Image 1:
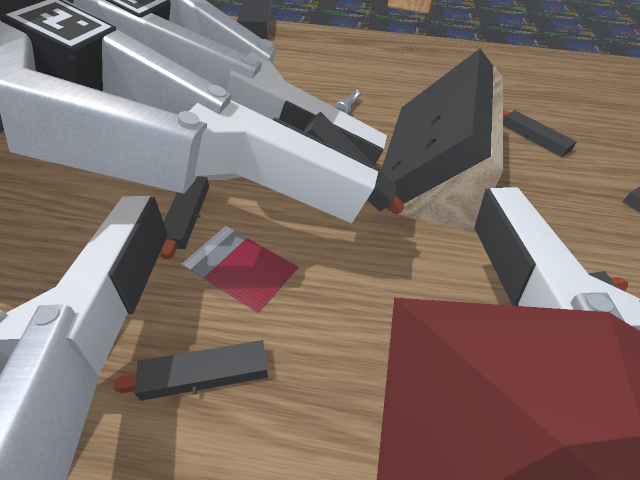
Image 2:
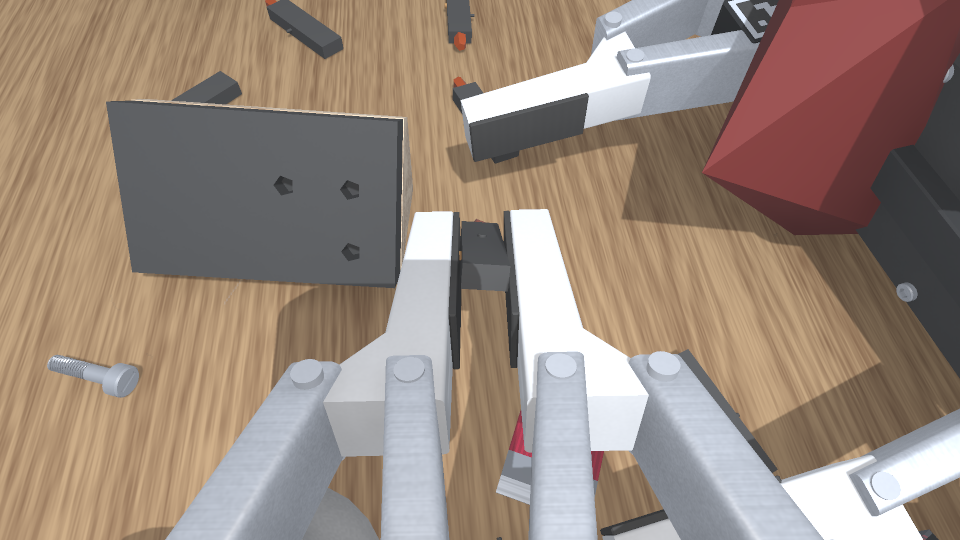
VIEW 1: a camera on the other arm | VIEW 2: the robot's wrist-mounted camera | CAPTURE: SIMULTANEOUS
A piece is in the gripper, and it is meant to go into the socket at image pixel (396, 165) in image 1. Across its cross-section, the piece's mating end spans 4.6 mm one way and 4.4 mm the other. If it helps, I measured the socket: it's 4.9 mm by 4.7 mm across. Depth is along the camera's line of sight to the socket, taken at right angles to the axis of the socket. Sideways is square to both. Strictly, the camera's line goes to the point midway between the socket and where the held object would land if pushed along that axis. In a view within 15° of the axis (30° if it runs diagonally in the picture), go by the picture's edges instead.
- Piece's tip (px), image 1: (400, 210)
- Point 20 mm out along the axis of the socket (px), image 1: (360, 128)
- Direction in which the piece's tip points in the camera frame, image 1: [0.72, 0.59, 0.36]
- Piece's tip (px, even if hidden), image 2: (478, 226)
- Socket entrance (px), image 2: (351, 252)
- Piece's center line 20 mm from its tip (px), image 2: (481, 248)
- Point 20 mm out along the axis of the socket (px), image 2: (330, 278)
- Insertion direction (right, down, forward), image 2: [0.00, -0.33, 0.94]
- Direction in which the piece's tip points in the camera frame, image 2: [-0.04, -0.33, 0.94]
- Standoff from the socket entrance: 0.2 mm
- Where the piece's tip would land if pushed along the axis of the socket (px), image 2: (478, 226)
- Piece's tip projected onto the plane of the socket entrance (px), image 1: (400, 210)

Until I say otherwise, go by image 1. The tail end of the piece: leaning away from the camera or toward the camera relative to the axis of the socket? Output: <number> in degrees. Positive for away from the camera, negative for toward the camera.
-2

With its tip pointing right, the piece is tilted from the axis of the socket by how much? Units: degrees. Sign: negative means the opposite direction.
1

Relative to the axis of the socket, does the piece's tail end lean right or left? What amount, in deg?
1° left

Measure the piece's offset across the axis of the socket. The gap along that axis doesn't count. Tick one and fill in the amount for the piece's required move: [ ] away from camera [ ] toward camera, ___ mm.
Away from camera, 31.9 mm

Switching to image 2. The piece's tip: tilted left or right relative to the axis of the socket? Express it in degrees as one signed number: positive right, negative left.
-2

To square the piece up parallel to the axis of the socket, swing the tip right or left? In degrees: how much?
2° right
